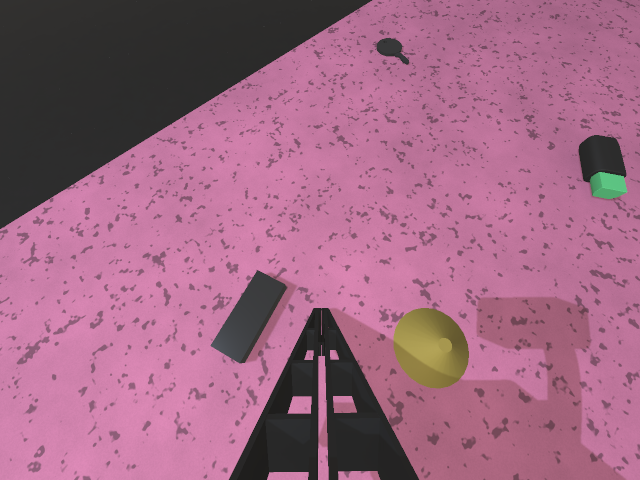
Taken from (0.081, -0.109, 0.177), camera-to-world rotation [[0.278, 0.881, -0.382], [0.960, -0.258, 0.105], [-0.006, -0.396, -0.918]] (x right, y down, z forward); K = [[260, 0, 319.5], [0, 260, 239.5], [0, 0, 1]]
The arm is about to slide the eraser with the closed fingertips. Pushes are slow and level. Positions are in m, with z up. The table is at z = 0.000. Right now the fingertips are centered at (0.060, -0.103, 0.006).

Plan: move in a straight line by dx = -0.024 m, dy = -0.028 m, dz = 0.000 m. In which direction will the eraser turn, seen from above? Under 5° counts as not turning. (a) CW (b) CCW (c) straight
b
